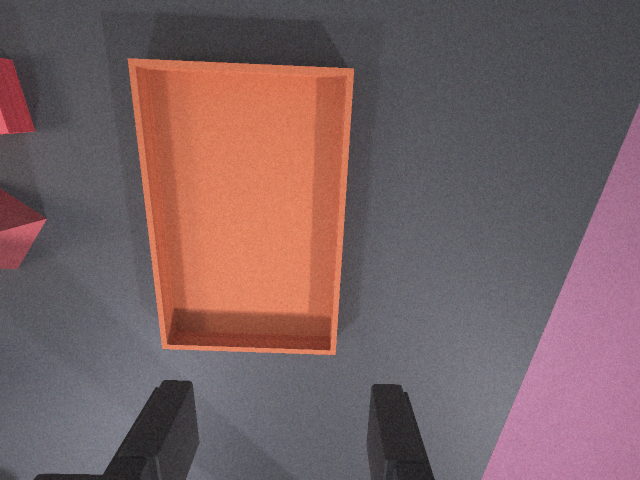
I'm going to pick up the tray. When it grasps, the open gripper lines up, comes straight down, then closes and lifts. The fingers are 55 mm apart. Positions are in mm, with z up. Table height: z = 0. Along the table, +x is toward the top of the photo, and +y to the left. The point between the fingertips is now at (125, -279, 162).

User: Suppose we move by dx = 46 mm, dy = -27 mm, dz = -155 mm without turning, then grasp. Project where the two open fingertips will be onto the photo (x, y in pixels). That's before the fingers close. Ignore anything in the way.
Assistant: (302, 183) and (382, 185)

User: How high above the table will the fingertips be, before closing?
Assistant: 7 mm

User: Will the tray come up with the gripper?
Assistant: Yes.

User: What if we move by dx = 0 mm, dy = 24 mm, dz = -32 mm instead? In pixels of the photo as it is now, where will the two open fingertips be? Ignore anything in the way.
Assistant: (162, 349) and (298, 352)
